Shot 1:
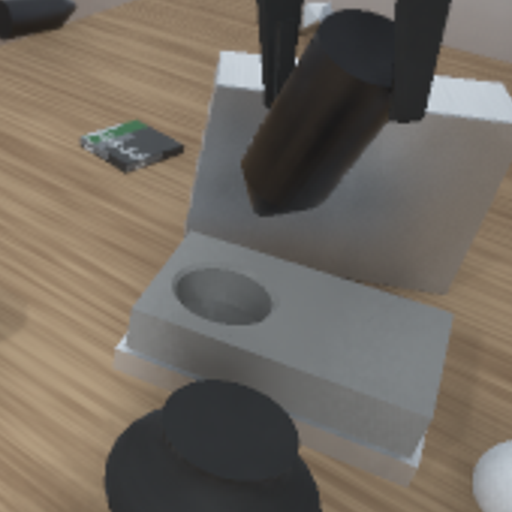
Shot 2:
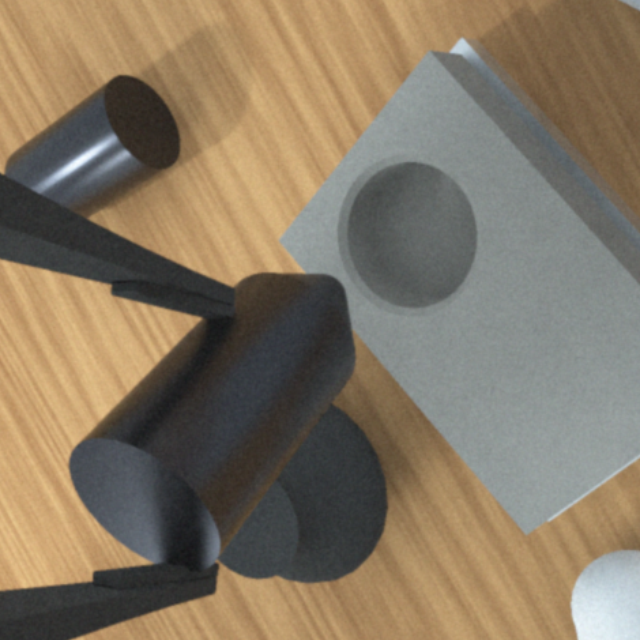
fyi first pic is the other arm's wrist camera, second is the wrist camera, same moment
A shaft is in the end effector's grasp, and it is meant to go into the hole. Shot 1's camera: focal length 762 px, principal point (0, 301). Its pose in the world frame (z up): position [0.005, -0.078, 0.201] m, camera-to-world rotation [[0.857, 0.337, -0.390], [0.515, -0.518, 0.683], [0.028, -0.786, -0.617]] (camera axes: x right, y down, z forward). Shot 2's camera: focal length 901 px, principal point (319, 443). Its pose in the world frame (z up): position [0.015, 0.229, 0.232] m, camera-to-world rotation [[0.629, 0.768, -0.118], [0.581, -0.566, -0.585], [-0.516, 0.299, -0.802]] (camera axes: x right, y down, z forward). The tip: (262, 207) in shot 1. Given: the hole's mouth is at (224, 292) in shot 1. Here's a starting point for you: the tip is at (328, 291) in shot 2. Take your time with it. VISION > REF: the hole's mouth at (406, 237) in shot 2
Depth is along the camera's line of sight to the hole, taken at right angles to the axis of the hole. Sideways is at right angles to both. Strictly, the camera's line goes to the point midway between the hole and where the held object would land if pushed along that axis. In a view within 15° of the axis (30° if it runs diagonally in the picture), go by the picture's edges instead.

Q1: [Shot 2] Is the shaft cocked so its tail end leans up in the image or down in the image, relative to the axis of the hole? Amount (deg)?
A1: Down, 21°

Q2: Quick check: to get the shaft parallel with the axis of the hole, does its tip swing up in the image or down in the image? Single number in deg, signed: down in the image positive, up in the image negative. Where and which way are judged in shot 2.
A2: 21

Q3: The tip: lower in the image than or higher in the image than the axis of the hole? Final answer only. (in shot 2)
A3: Lower

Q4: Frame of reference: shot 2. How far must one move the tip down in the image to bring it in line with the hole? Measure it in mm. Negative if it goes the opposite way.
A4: -6.1

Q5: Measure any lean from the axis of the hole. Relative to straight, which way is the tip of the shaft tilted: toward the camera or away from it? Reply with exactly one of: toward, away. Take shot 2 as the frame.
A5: toward

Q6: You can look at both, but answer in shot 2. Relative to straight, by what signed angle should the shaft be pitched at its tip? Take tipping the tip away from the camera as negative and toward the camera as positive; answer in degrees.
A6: -6°
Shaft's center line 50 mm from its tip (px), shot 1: (345, 88)
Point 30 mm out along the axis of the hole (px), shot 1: (244, 218)
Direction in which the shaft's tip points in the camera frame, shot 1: [-0.13, 0.51, 0.85]
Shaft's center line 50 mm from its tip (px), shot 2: (190, 452)
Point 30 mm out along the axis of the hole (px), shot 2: (341, 254)
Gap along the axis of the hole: 37.6 mm
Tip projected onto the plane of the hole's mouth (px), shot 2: (411, 264)
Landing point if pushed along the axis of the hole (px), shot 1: (236, 301)
